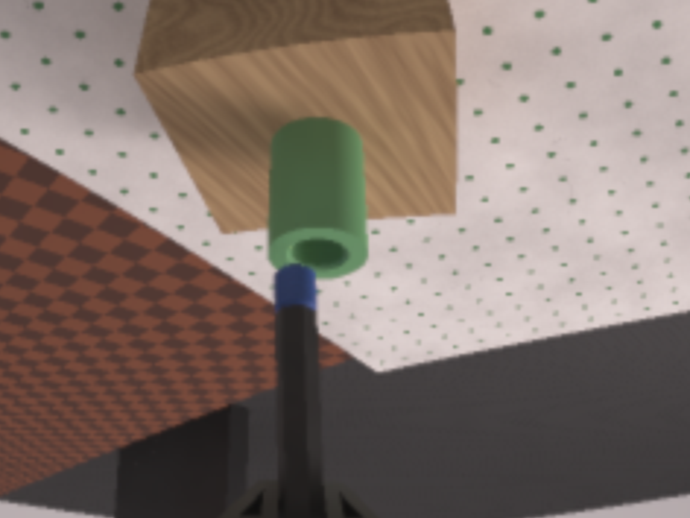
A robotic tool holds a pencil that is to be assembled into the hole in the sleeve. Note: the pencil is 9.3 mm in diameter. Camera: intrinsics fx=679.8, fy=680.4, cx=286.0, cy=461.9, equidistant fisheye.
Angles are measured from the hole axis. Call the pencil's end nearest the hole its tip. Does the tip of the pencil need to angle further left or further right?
Further right

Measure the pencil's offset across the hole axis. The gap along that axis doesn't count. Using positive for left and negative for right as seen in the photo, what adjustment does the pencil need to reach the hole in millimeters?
-5.1 mm

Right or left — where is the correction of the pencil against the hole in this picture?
Right
